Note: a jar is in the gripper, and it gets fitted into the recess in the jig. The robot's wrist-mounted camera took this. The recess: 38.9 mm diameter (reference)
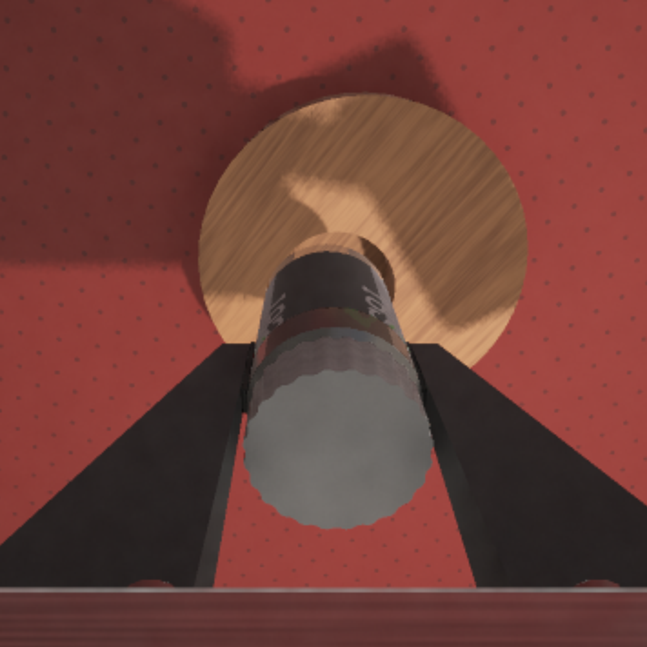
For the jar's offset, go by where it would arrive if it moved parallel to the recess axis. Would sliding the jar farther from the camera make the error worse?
No
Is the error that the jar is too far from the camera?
No
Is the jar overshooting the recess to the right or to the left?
left
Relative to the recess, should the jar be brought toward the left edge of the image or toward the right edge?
It should be brought toward the right edge.
